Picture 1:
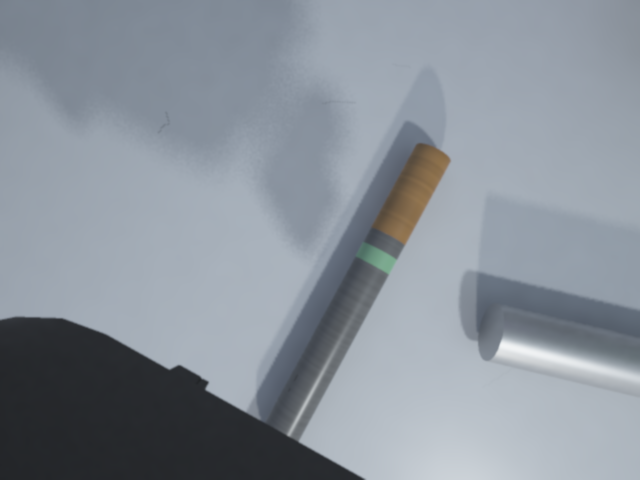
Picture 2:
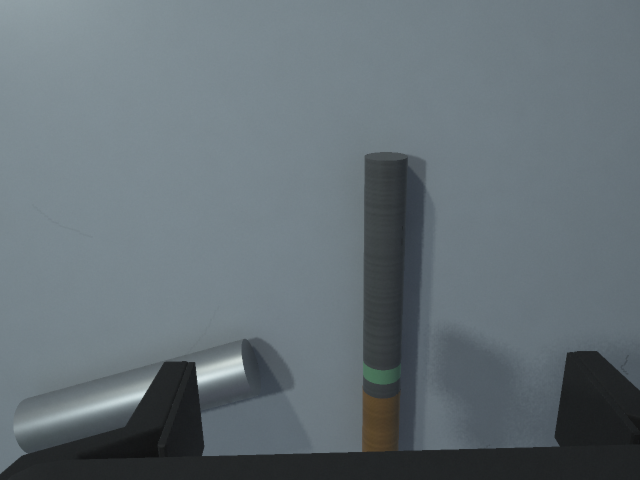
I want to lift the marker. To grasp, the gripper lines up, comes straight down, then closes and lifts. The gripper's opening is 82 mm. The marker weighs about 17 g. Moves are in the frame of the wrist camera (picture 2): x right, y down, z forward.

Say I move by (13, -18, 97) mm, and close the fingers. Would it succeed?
Yes

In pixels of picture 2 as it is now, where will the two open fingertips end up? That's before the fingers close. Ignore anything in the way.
(285, 287) and (489, 282)

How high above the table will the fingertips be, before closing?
7 mm

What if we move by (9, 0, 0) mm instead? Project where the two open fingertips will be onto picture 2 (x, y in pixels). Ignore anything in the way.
(239, 404) and (598, 395)
